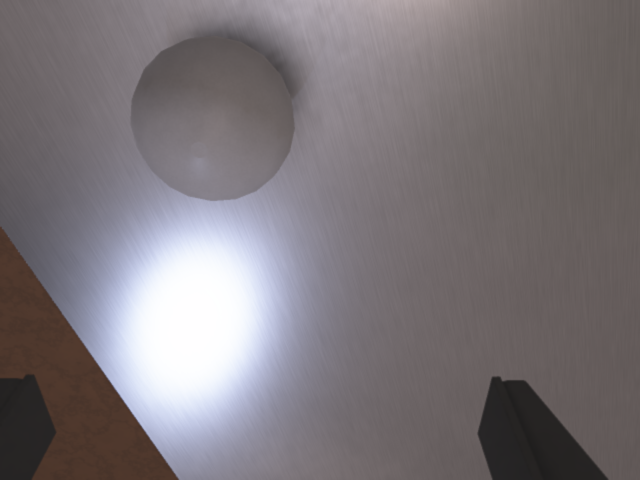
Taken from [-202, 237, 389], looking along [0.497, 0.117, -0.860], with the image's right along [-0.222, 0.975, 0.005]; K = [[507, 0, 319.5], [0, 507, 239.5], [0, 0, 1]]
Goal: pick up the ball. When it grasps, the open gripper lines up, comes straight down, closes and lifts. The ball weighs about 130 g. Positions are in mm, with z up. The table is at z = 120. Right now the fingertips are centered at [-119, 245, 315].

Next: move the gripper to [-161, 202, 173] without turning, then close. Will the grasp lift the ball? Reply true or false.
false
